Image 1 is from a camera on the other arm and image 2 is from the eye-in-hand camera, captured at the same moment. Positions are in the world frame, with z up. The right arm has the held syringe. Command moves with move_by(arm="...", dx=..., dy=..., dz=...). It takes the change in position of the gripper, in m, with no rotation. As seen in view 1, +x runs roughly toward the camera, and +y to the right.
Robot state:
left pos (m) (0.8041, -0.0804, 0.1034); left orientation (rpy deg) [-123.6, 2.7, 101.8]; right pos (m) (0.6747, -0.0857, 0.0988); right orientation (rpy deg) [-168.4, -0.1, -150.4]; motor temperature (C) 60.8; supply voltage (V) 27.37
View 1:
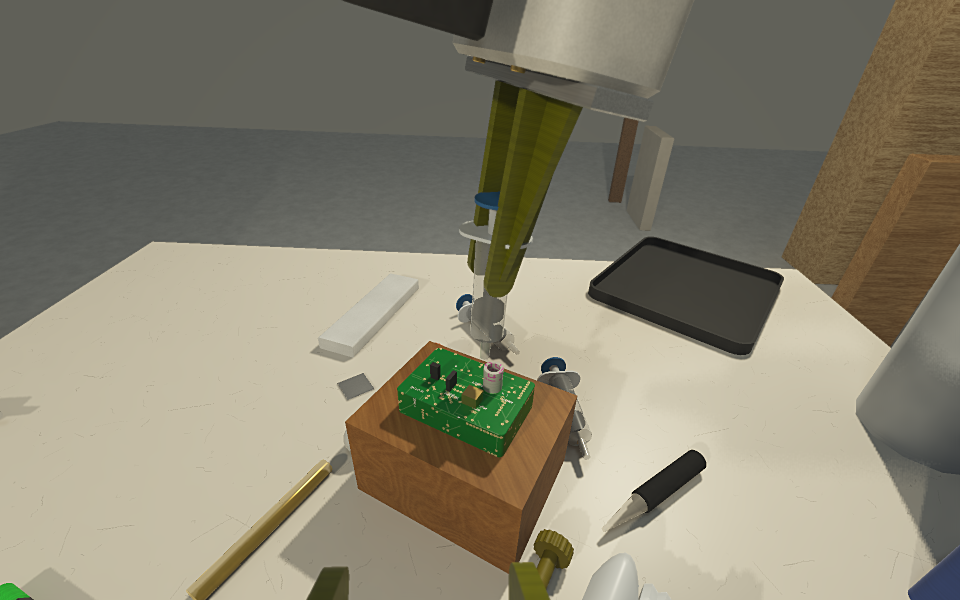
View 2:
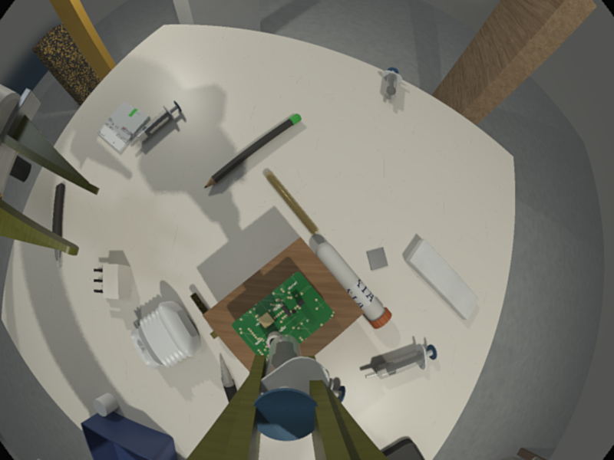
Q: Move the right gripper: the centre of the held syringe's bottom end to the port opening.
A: move_by(arm="right", dx=0.0045, dy=0.0053, dz=-0.0025)
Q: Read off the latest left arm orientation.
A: [-123.6, 2.7, 101.8]
